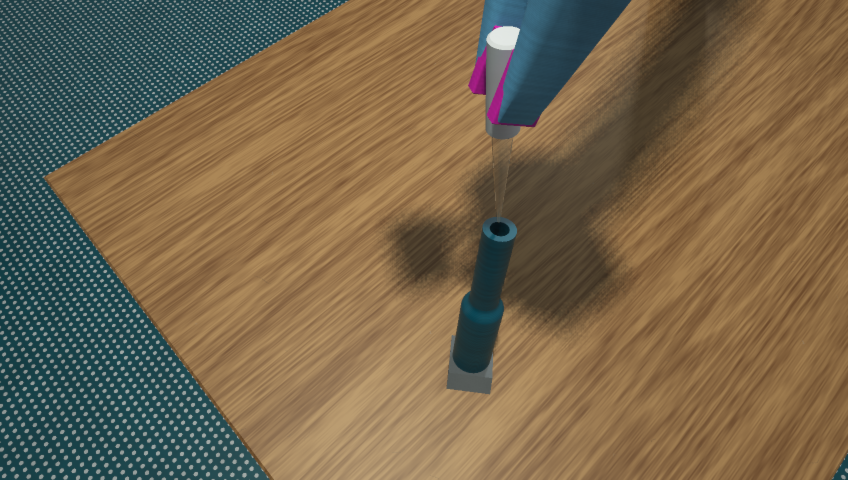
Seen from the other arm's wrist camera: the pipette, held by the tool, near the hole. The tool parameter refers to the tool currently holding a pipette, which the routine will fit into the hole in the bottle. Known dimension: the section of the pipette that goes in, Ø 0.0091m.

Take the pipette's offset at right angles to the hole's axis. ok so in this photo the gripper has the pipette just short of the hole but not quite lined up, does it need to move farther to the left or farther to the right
farther to the right
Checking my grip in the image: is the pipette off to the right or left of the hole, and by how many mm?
Left, 1.4 mm
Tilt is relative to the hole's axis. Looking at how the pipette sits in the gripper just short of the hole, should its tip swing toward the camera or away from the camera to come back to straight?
Its tip should swing 6° toward the camera.
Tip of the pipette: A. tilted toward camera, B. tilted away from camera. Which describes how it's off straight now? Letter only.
B
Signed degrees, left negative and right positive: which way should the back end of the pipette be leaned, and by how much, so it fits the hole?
+6°
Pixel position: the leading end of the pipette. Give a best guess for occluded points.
(498, 220)
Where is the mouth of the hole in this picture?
(499, 228)
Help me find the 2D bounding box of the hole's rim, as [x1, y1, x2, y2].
[489, 221, 509, 236]
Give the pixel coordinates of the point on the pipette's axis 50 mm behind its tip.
(502, 139)
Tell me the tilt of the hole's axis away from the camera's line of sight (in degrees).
45°
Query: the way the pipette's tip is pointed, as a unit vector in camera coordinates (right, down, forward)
[0.08, 0.62, 0.78]
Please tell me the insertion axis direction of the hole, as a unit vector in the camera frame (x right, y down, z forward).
[-0.05, 0.68, 0.73]
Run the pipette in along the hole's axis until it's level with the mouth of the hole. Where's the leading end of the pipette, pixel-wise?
(496, 228)
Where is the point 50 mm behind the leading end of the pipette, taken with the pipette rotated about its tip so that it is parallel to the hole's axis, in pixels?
(517, 132)
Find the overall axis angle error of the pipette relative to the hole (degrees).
9°
